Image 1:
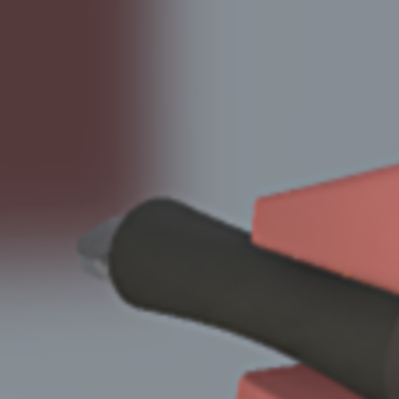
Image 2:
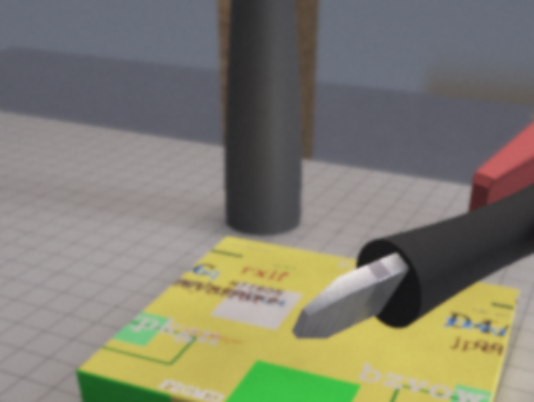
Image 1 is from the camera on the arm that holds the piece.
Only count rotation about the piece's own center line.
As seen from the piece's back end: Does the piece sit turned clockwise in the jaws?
no
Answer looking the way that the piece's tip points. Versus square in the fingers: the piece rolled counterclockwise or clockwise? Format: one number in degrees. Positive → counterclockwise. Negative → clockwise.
27.4
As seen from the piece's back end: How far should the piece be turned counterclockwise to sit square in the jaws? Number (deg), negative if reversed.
-27.4
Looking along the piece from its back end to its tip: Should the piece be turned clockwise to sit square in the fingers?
yes
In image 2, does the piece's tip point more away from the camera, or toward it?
toward
